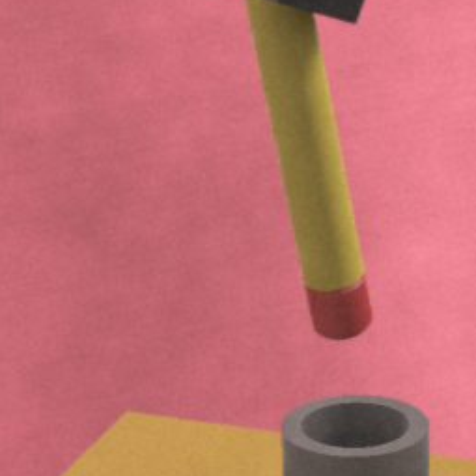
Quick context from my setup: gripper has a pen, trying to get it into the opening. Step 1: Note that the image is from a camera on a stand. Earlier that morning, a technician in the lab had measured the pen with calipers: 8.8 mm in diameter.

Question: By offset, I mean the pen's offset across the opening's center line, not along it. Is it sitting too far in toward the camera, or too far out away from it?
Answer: Too far out away from it

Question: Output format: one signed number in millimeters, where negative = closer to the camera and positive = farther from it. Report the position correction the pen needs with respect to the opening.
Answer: -2

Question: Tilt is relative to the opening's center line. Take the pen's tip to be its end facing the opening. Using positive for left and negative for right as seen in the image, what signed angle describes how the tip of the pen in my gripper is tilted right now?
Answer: -9°

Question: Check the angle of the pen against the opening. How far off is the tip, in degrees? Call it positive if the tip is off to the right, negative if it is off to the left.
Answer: +9°

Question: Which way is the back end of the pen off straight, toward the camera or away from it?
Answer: Toward the camera, by 8°.

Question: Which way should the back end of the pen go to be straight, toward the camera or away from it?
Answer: Away from the camera, by 8°.
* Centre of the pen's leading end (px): [343, 327]
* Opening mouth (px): [355, 424]
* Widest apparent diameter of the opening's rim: 109 px
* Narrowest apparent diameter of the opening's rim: 45 px
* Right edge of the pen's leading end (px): [367, 323]
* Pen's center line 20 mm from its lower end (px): [319, 205]
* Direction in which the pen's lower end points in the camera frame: [0.16, 0.79, 0.60]

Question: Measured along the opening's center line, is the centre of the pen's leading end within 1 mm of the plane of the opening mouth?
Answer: No
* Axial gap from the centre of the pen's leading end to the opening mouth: 14 mm
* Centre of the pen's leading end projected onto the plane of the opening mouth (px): [345, 419]
